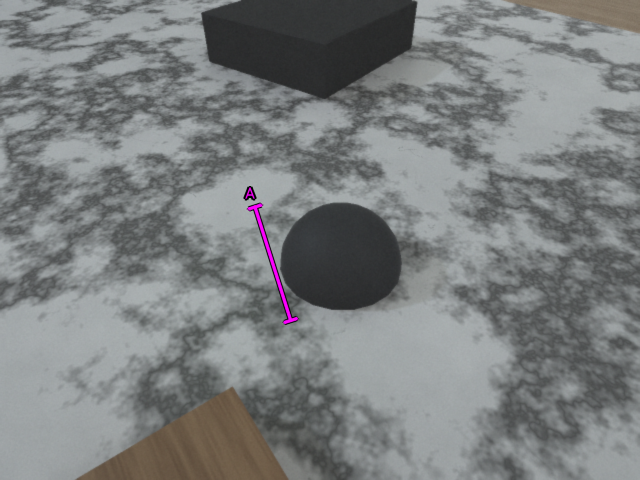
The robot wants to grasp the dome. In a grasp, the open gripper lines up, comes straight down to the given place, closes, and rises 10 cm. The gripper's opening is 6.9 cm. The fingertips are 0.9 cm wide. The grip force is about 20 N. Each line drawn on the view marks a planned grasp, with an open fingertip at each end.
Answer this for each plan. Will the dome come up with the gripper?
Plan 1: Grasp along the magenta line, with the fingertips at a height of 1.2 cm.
No.
